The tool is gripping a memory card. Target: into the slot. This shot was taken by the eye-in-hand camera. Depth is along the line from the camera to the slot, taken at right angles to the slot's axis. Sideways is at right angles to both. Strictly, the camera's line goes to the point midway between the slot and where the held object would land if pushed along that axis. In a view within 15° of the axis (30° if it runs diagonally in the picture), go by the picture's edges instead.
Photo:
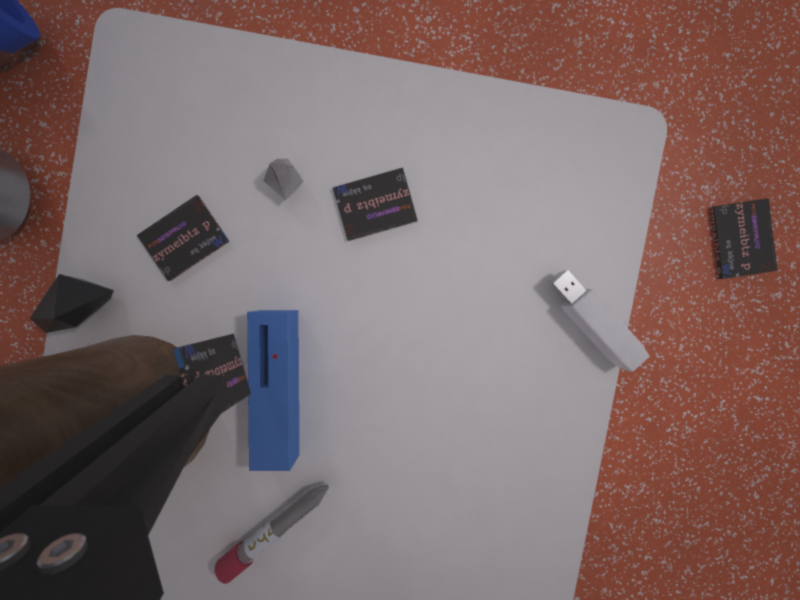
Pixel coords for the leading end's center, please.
[240, 364]
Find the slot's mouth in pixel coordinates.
[264, 356]
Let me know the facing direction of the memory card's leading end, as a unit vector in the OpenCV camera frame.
[0.02, -0.03, 1.00]
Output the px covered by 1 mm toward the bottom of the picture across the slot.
2.5
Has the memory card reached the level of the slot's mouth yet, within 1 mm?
No
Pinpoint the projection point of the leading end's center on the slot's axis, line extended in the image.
[255, 360]
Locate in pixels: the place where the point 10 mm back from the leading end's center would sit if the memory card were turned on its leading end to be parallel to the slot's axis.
[227, 370]
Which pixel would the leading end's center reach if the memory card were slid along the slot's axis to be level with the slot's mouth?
[250, 359]
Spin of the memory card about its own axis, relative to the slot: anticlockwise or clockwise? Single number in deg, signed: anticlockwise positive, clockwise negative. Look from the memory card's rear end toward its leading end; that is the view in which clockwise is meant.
+15.4
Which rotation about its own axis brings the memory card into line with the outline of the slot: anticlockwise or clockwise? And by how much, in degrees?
Clockwise, 15.4 degrees
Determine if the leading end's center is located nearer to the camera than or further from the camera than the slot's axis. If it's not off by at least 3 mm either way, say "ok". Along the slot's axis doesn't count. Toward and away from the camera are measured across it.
Further
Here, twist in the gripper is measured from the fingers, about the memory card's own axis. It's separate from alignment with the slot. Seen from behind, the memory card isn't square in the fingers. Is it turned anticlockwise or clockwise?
anticlockwise
